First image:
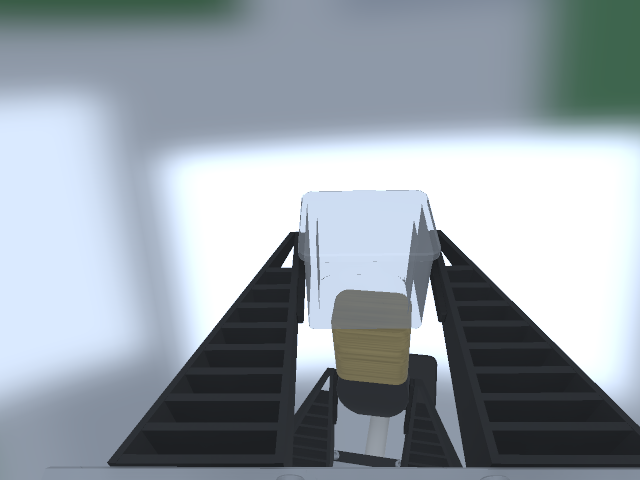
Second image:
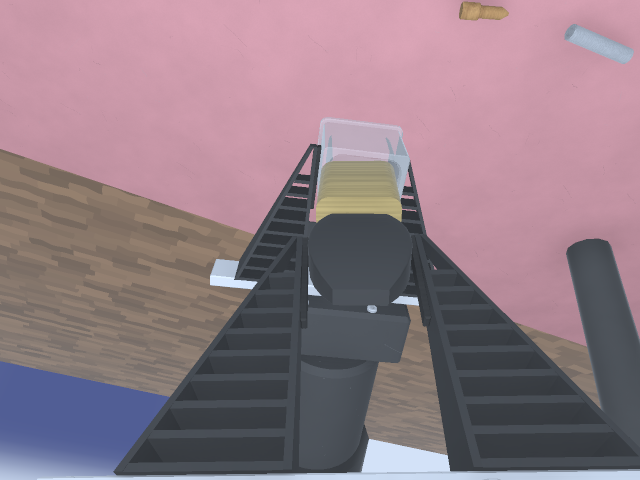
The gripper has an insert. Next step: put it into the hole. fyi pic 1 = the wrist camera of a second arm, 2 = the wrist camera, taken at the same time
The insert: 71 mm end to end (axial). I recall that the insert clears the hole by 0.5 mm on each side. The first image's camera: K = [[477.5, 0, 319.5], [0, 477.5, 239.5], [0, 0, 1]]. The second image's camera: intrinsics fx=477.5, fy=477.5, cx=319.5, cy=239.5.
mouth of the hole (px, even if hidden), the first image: x=362, y=298
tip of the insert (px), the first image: x=371, y=310
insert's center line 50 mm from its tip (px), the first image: x=373, y=385
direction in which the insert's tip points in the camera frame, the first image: [-0.08, -0.73, -0.68]
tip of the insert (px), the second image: x=357, y=182
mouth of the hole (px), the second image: x=362, y=181
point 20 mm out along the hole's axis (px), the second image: x=366, y=204
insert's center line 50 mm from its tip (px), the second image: x=359, y=252
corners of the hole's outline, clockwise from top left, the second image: x=331, y=154, x=402, y=163, x=392, y=206, x=324, y=198
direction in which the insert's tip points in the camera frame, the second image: [0.06, -0.51, 0.86]
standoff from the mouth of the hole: 11 mm
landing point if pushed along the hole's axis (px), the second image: x=355, y=170
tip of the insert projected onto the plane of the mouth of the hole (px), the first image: x=373, y=287
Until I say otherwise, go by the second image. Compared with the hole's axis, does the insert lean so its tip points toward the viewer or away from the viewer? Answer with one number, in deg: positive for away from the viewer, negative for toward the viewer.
+2
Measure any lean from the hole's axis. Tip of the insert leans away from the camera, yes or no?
Yes
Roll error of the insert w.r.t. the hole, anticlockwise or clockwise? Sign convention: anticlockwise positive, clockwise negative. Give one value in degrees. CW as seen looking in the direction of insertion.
+9
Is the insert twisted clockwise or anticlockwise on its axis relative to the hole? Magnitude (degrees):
anticlockwise, 9 deg
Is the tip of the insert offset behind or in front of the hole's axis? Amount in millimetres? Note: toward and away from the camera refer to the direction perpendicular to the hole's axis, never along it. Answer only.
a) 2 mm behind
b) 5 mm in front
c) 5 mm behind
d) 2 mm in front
b
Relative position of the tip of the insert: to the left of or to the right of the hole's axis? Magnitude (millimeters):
left, 2 mm
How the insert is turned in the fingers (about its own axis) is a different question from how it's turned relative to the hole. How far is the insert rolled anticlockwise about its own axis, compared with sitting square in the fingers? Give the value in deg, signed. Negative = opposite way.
0
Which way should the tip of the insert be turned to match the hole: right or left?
Left
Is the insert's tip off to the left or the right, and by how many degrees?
The right, 3°
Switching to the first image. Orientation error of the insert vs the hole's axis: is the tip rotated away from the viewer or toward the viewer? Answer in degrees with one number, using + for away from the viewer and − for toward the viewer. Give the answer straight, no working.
-2
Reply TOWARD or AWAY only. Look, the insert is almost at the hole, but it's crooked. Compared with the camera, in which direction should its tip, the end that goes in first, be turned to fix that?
AWAY
